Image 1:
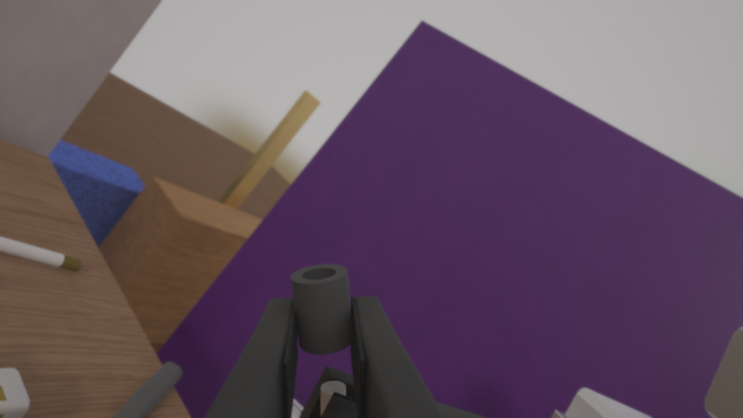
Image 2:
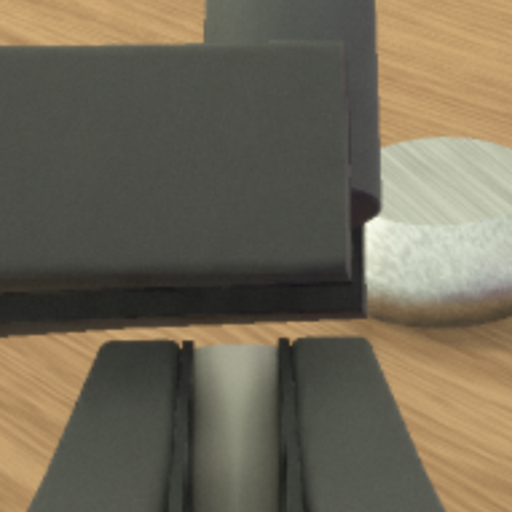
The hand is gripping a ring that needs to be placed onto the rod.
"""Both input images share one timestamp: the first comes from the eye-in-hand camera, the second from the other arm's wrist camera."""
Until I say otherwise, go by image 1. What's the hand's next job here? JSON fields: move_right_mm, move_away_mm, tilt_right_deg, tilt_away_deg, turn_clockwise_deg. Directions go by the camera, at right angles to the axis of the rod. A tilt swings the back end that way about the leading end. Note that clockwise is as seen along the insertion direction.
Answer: {"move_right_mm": 1.9, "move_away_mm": -4.7, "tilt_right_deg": 6, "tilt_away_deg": 1, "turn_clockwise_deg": 0}
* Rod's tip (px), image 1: (333, 387)
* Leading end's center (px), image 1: (326, 341)
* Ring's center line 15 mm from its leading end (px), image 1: (321, 291)
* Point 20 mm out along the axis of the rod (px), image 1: (333, 320)
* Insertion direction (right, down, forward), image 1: [-0.02, 0.98, 0.19]
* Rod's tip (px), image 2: (235, 348)
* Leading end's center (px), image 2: (292, 212)
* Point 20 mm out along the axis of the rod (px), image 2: (235, 115)
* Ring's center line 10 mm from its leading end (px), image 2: (291, 104)
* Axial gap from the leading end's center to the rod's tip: 11.6 mm
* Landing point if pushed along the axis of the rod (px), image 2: (294, 349)
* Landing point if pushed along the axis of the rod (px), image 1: (326, 378)
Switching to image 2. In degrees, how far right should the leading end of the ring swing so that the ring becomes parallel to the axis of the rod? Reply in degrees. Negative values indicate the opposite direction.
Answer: 0
